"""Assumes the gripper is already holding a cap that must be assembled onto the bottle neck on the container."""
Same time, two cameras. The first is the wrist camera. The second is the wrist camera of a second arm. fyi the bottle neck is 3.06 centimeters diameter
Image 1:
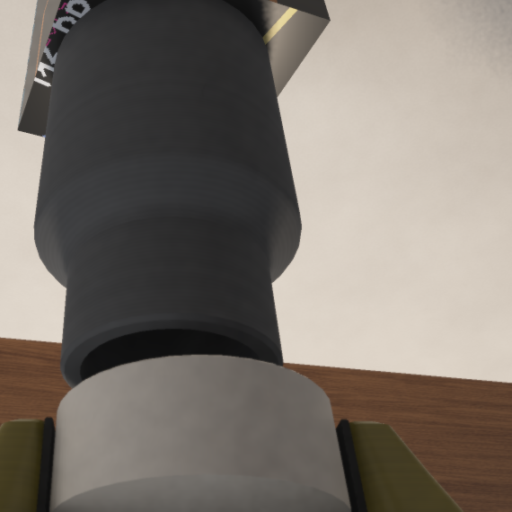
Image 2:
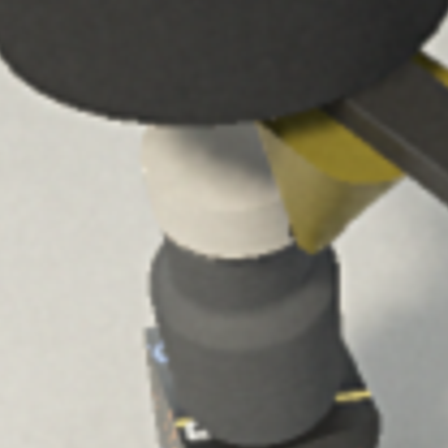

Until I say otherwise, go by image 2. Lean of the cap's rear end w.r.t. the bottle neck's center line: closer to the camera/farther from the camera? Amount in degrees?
closer, 0.2°
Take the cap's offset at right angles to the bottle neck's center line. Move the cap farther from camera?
Yes
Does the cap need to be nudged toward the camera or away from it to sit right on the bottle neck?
Away from it
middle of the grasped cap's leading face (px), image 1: [192, 417]
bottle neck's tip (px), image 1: [171, 374]
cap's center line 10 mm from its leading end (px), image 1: [197, 498]
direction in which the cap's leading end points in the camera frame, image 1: [0.01, -0.74, 0.67]
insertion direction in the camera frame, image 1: [0.01, -0.74, 0.67]
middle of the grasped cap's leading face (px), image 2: [240, 188]
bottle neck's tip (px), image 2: [233, 204]
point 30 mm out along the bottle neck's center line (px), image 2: [217, 92]
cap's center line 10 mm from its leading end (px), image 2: [235, 152]
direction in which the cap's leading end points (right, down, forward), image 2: [0.08, 0.56, 0.83]
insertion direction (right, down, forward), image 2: [0.08, 0.56, 0.83]
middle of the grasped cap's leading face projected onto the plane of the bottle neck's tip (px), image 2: [242, 210]
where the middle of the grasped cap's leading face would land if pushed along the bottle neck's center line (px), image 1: [190, 373]
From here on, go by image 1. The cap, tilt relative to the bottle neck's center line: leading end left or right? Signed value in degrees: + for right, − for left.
-0.2
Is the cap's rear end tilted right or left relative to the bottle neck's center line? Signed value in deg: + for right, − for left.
0.2
